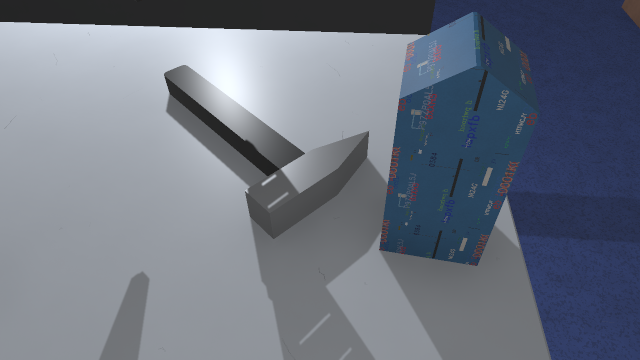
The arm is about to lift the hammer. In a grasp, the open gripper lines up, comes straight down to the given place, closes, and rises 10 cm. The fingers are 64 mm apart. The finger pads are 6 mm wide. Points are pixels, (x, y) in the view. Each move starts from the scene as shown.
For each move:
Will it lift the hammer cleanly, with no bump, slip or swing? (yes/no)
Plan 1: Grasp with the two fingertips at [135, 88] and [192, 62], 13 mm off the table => no
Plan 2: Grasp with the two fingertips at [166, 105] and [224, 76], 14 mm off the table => no
